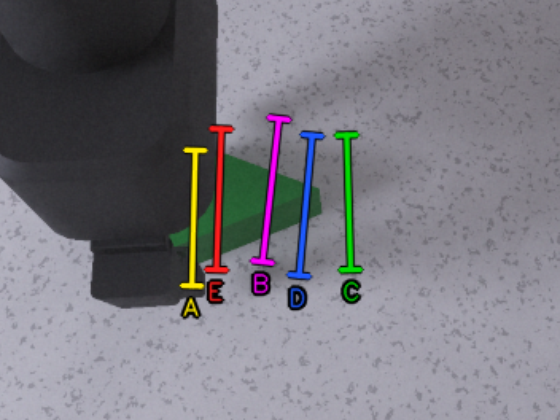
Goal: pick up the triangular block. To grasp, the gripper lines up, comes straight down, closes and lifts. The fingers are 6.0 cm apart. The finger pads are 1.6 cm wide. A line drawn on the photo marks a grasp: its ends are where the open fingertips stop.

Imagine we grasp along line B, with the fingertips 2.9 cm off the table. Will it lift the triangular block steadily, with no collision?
No
